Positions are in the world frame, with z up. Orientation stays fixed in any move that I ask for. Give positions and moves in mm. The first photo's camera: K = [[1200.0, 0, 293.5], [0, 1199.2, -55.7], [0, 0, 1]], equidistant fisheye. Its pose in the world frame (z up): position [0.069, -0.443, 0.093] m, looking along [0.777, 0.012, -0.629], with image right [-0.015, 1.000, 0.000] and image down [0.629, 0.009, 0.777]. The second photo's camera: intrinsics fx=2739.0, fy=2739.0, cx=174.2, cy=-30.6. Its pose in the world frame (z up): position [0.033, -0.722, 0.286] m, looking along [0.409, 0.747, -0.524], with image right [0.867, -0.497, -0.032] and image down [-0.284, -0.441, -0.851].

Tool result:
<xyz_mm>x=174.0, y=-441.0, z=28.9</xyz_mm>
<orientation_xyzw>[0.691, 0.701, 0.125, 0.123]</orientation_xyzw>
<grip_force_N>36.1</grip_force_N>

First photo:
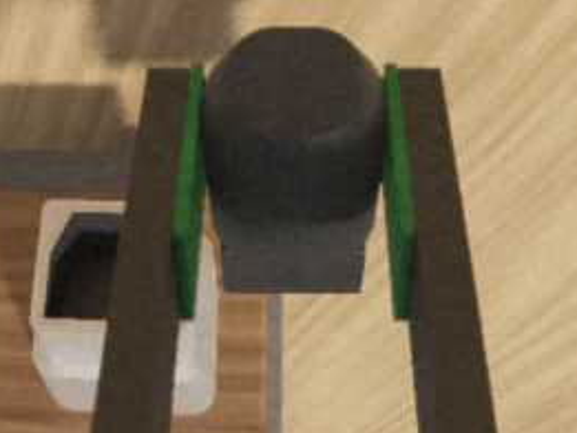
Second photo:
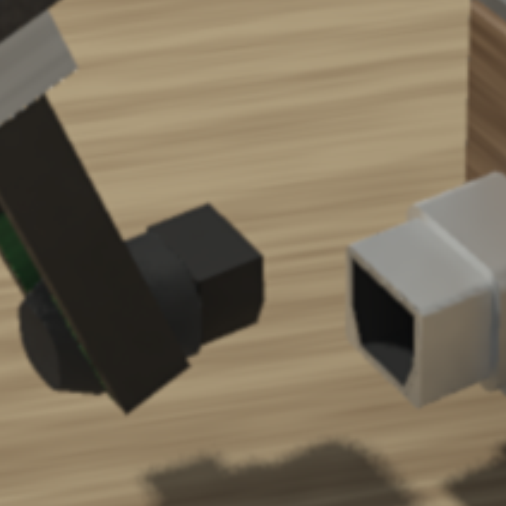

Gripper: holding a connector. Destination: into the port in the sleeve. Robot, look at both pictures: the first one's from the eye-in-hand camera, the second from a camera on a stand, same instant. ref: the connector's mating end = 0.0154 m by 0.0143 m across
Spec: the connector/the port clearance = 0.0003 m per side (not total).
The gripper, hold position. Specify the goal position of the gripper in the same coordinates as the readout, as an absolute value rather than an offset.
x=174.0, y=-441.0, z=28.9

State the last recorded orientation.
[0.691, 0.701, 0.125, 0.123]

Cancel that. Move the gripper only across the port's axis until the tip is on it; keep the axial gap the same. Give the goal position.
x=174.3, y=-463.5, z=28.1
